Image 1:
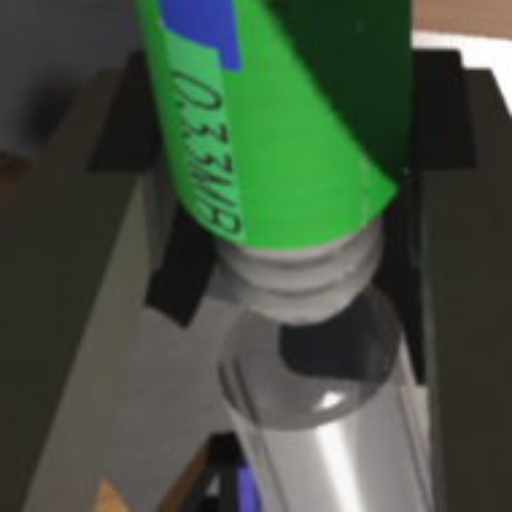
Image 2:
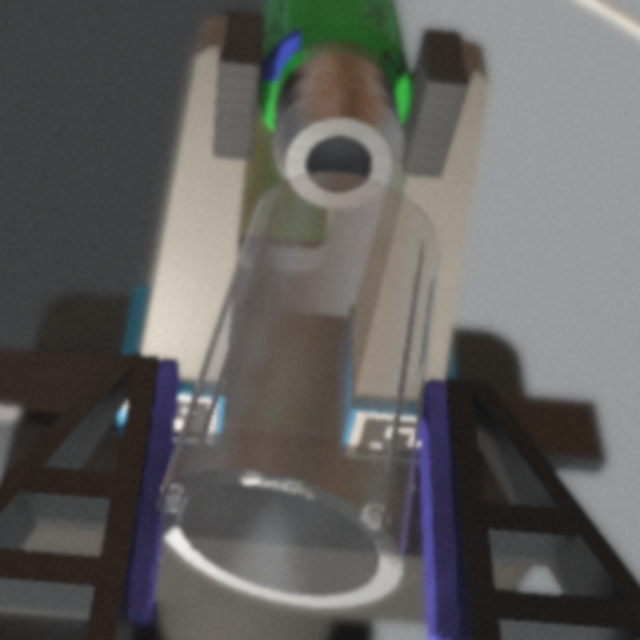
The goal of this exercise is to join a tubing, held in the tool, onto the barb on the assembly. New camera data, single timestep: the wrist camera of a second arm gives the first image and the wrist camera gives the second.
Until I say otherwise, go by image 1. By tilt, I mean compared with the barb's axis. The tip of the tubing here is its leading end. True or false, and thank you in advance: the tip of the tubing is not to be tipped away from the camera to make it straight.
True
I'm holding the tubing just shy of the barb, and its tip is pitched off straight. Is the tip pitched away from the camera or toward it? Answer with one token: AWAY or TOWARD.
AWAY
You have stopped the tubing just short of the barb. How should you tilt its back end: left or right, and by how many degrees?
Left, 8°
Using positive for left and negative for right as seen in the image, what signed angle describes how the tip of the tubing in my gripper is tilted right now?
8°
